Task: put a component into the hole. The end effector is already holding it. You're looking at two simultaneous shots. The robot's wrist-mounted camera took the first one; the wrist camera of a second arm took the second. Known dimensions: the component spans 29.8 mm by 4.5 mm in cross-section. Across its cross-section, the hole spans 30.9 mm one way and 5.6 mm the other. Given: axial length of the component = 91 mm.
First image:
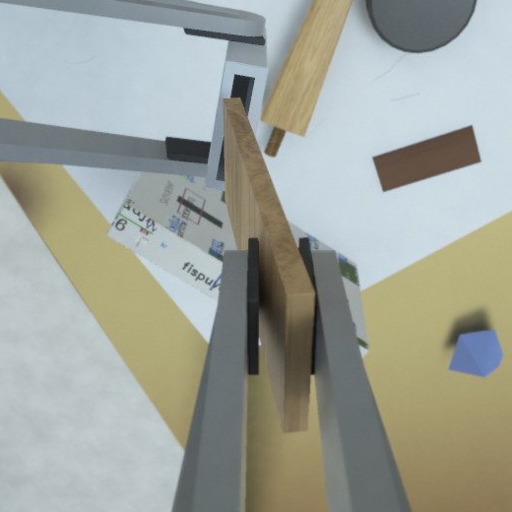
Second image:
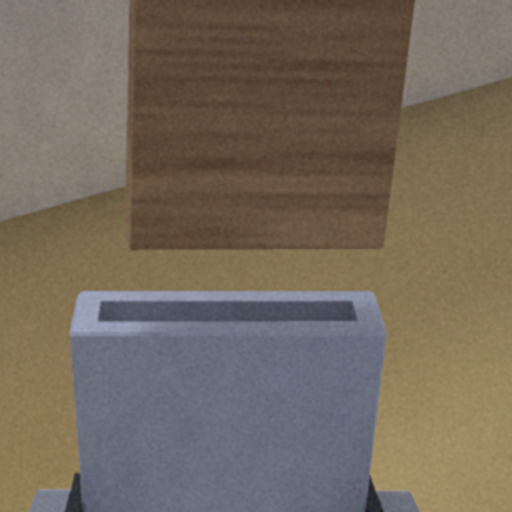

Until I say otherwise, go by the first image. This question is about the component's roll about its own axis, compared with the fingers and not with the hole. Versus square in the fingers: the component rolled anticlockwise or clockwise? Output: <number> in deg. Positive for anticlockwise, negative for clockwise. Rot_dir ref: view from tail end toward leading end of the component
0
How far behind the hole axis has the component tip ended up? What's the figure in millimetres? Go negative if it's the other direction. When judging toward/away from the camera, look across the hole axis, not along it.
+3.0
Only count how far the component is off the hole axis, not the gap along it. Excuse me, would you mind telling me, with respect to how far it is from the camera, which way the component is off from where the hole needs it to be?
Too far from the camera
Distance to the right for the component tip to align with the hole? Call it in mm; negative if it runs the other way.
+0.2
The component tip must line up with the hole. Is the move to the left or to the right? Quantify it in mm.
Right, 0.2 mm
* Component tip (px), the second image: x=254, y=245
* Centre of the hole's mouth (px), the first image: x=234, y=130
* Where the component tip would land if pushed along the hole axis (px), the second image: x=252, y=310
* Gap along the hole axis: 8.3 mm
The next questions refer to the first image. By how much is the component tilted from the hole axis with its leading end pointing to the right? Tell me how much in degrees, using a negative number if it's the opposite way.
-9
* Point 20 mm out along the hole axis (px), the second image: x=230, y=144
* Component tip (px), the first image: x=232, y=151
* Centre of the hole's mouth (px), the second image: x=226, y=310
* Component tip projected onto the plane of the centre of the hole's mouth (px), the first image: x=233, y=141
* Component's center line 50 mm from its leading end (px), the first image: x=260, y=245
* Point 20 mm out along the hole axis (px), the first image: x=232, y=155
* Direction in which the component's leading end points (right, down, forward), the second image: [-0.04, 0.89, 0.45]
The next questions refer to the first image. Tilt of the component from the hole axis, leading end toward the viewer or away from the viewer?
Toward
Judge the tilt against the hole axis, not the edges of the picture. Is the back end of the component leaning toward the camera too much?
No
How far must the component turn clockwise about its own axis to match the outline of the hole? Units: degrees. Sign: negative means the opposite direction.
+11
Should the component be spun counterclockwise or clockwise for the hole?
Clockwise
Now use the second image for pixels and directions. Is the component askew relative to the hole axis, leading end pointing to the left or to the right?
Left
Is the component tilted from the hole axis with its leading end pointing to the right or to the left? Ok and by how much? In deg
Left, 2 degrees
